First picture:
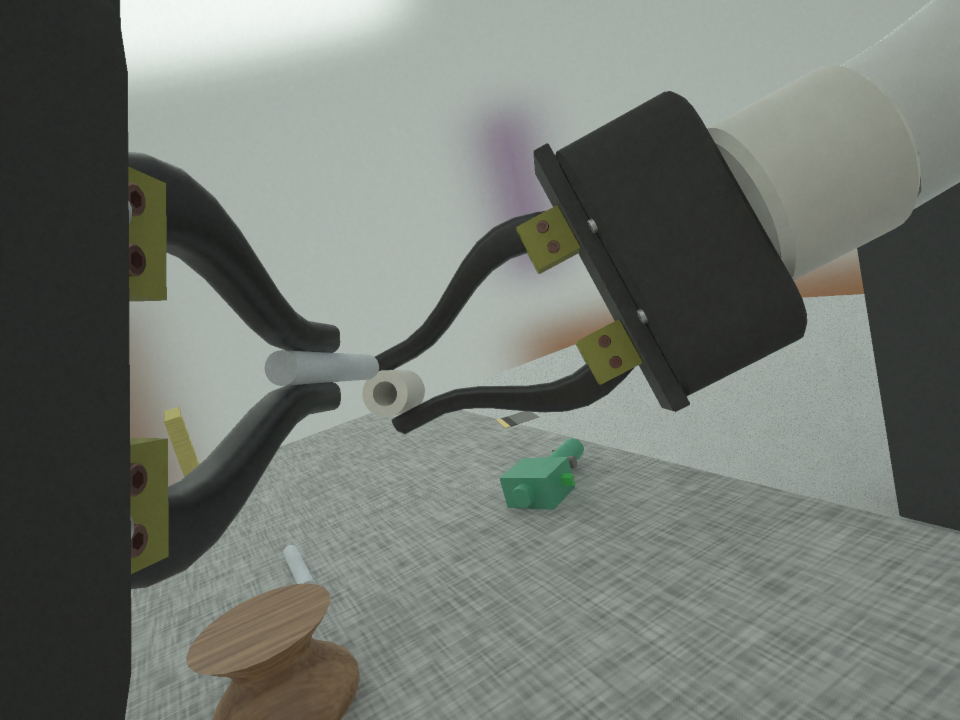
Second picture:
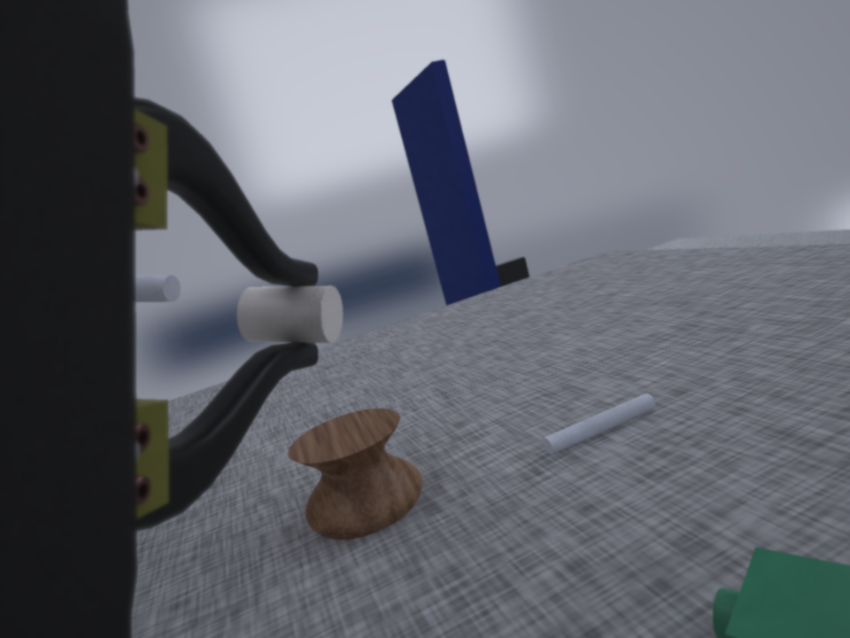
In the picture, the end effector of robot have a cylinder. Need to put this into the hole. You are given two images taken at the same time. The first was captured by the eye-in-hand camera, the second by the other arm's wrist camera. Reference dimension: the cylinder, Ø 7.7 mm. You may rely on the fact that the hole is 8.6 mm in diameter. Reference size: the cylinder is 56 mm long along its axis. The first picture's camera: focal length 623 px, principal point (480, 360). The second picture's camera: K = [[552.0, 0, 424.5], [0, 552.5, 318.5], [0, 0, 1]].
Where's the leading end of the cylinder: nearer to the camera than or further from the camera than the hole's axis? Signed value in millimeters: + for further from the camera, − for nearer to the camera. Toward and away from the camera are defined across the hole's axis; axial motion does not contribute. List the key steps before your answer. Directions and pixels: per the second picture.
The second picture: leading end at (172, 288), hole at (252, 314)
The first picture: leading end at (366, 367), hole at (384, 393)
Let g be the gap along the axis, d the offset away from the second picture's camera, and s the offset downward in the second picture
s ≈ -7.7 mm
In the second picture it looks 22.1 mm out along the axis: 0.86 g - 0.5 d - 0.01 s = 22.1
In the first picture it looks 4.2 mm out along the axis: 0.3 g + 0.91 d - 0.28 s = 4.2
Solving: g = 22.6 mm, d = -5.2 mm
=> -5.2

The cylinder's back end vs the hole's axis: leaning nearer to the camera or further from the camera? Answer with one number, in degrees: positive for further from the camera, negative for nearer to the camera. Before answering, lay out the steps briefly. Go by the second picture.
Leading end at (172, 288)
10 mm back along its center line: (142, 288)
If it were straight, that would be at (142, 288)
The difference has a component of 0.0 px further from the camera
At about 2.46 px/mm, that's 0.0 / 2.46 = 0.0 mm
Its back end leans asin(0.0 / 10) = 0° that way
=> 0

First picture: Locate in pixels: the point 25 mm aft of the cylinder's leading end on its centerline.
(335, 367)

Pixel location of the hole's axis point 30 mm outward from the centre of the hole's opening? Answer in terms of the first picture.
(354, 398)

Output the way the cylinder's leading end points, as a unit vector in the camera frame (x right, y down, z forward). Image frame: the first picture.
[0.15, 0.01, 0.99]

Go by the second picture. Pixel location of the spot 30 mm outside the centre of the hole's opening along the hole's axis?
(162, 314)

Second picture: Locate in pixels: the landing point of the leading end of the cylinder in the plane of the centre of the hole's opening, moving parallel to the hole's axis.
(241, 287)

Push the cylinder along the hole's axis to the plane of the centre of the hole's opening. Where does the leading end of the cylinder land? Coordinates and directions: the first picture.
(388, 366)
